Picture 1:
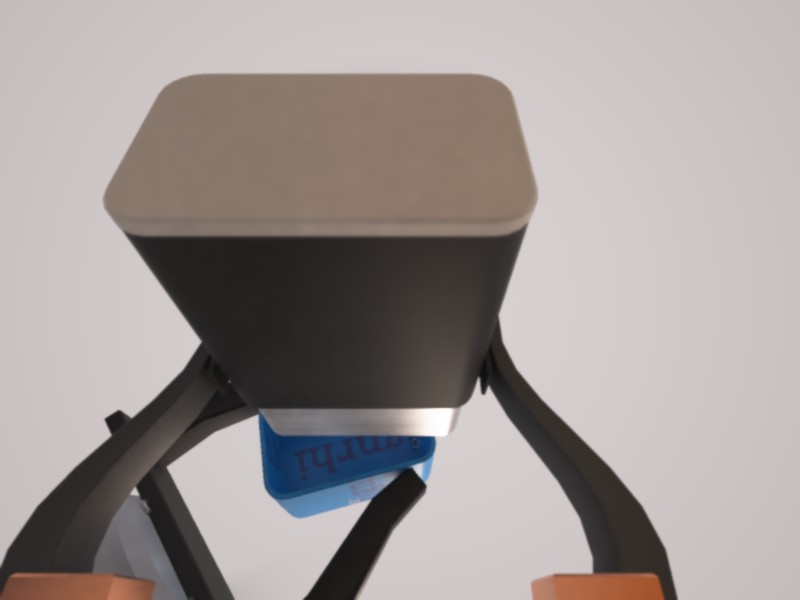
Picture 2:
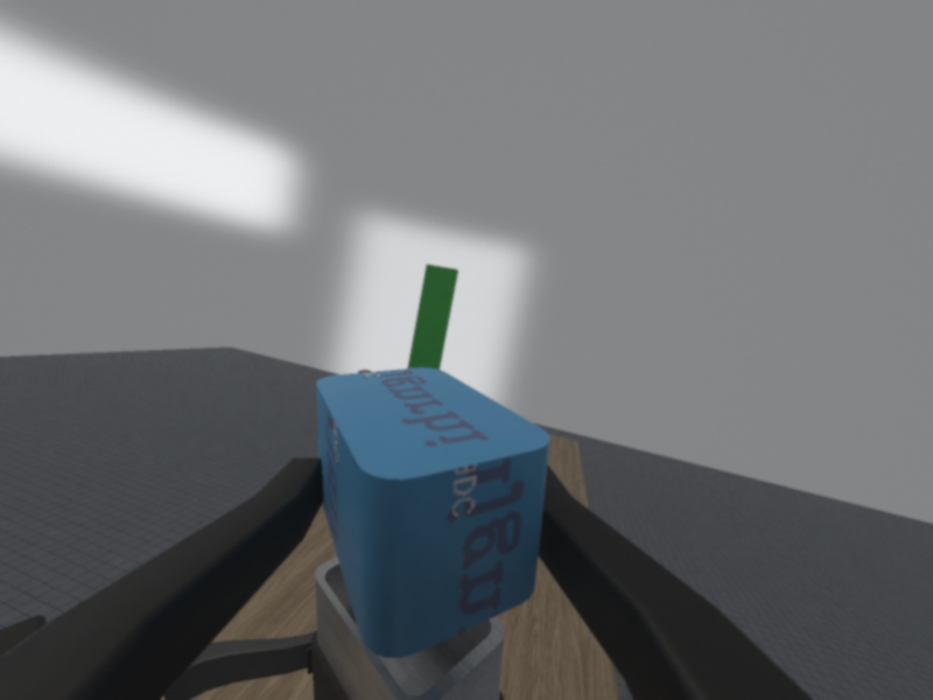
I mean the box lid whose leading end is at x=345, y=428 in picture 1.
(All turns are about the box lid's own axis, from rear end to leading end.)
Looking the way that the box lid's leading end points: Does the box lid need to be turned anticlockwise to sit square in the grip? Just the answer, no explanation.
no

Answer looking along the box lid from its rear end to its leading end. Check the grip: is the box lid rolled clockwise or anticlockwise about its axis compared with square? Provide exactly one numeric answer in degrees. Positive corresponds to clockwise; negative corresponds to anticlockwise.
-25
